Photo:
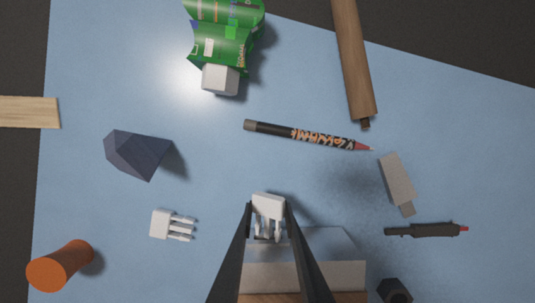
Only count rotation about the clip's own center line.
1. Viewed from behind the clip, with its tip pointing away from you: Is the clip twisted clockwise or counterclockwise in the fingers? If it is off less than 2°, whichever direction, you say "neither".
clockwise
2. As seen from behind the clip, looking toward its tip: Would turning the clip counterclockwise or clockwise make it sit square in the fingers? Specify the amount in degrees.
28° counterclockwise
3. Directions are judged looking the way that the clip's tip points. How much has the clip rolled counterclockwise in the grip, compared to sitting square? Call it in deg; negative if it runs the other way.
-28
